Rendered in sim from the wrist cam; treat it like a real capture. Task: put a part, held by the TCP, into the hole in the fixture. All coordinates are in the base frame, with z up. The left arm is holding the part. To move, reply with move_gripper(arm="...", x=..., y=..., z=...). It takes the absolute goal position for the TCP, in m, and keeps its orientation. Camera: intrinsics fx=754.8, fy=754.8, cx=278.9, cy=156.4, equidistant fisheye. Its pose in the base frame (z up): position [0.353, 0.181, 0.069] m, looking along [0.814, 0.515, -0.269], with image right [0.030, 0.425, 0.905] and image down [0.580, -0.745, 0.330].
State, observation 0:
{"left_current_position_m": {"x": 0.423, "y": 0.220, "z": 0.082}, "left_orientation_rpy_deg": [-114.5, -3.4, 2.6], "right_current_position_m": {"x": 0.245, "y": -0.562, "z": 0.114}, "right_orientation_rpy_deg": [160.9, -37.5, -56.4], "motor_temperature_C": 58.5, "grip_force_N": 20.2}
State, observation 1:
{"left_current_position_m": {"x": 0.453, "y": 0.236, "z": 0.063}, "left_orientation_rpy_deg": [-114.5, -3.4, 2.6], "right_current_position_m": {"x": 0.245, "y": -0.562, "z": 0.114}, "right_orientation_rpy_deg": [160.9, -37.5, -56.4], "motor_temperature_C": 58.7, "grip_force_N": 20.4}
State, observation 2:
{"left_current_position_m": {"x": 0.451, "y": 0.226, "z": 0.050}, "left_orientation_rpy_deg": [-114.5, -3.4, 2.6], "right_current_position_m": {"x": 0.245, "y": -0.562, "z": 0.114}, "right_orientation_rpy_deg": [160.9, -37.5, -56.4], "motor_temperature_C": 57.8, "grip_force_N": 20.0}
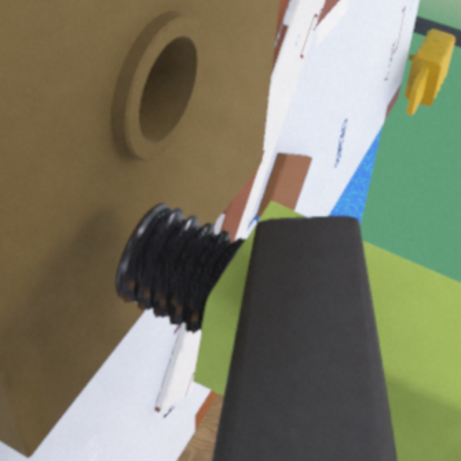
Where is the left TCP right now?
{"x": 0.451, "y": 0.226, "z": 0.050}
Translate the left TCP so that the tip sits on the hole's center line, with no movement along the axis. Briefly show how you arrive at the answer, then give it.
Now at {"x": 0.451, "y": 0.226, "z": 0.050}
Move by {"x": -0.011, "y": 0.021, "z": 0.000}
x: 0.451 - 0.011 = 0.440
y: 0.226 + 0.021 = 0.247
z: 0.050 + 0.000 = 0.050
Final answer: move_gripper(arm="left", x=0.440, y=0.247, z=0.050)
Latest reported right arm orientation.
[160.9, -37.5, -56.4]
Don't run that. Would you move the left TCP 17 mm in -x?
move_gripper(arm="left", x=0.434, y=0.226, z=0.050)
